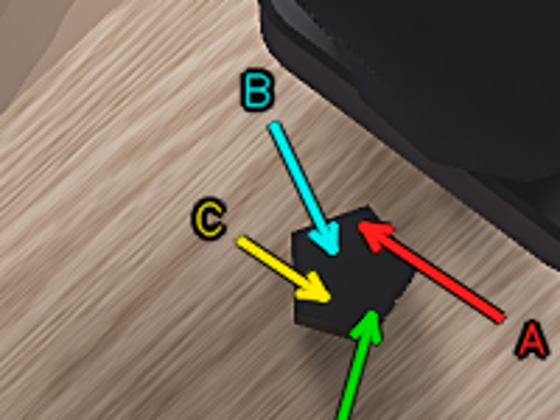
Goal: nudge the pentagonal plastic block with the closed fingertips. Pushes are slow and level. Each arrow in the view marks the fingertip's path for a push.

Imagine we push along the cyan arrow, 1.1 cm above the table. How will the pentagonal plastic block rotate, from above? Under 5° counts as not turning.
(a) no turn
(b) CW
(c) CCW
a
